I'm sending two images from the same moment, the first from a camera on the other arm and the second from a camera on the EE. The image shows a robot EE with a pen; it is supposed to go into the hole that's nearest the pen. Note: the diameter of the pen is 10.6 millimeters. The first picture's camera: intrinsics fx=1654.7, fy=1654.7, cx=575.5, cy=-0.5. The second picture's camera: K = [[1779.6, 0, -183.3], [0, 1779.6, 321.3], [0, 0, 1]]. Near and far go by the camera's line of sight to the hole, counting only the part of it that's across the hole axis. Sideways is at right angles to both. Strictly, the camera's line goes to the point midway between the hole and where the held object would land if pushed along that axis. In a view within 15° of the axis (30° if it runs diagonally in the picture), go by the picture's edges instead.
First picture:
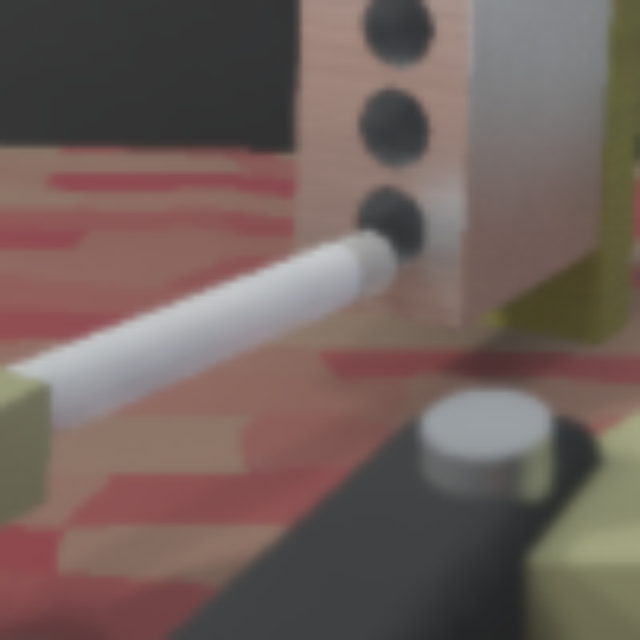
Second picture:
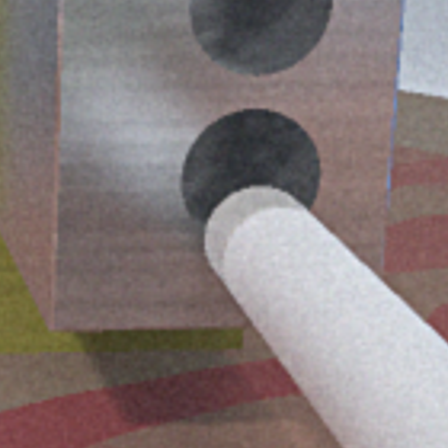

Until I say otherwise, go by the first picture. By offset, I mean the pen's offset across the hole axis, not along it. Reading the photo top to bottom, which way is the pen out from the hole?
Toward the bottom

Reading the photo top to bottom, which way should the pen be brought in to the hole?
Toward the top

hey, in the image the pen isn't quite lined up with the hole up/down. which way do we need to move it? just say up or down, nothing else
up

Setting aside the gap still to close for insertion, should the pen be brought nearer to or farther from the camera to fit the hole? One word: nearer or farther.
nearer

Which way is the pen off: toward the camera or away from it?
Away from the camera, 2.9 mm.

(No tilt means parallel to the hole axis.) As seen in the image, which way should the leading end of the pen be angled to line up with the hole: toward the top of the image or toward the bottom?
top

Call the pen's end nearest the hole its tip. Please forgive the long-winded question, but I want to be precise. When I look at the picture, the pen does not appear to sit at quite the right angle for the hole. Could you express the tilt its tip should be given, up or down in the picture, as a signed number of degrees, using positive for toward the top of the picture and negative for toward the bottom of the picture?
+2°

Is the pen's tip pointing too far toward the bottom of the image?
Yes

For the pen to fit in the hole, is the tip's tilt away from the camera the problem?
No

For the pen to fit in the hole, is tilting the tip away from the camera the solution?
Yes
